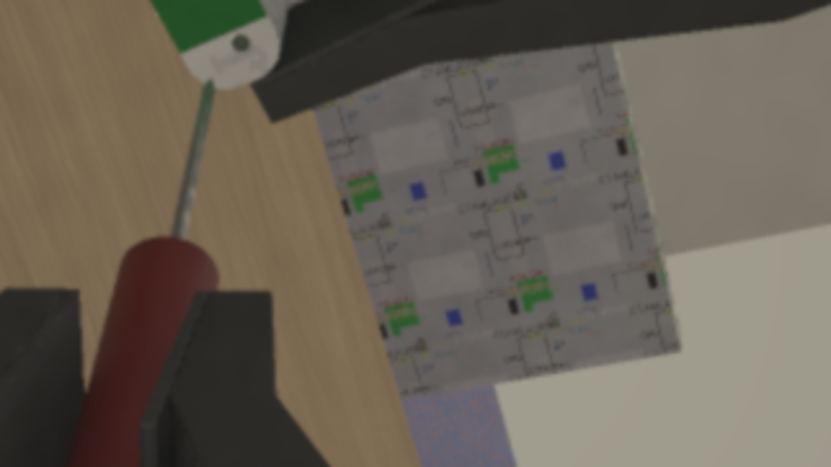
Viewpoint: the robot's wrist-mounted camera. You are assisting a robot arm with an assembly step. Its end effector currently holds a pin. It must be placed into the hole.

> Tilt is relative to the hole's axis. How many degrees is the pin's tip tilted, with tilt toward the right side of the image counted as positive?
-2°
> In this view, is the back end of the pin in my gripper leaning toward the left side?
No
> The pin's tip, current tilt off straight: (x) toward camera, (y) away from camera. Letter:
x
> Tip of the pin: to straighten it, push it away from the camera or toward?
Away
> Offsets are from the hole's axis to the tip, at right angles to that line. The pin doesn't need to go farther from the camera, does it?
No, it doesn't.
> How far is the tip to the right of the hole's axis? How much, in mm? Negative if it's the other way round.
-2.4
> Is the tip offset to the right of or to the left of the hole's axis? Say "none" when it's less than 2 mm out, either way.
Left
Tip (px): [211, 79]
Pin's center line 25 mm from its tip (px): [187, 189]
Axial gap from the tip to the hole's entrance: 7.8 mm
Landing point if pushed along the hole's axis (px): [218, 55]
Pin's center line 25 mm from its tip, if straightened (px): [184, 171]
